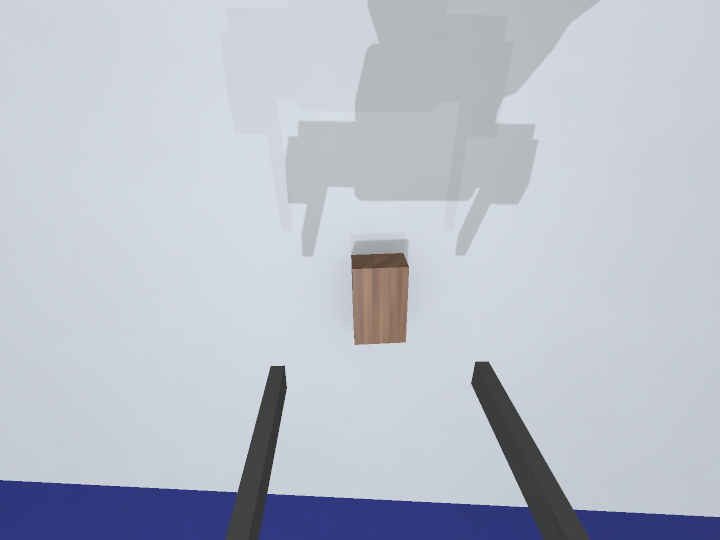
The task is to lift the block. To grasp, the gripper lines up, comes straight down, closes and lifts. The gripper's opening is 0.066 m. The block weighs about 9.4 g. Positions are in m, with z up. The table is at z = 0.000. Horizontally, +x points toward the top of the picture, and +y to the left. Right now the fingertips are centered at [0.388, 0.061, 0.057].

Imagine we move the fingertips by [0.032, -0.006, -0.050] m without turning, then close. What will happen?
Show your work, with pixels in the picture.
Open fingertips: [309, 237] and [458, 237]
Their height above the table: 0.007 m
Way in: clear.
Between the pads: nothing. They close 0.005 m to the side of it.
Answer: The fingers miss it, and close on air.

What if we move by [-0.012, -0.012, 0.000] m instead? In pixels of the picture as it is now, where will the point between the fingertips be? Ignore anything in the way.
[410, 396]

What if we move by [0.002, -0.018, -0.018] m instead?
[421, 335]

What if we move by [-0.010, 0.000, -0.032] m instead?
[372, 341]

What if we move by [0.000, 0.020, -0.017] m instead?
[324, 345]

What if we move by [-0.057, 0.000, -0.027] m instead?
[372, 426]

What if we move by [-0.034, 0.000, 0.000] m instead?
[378, 441]
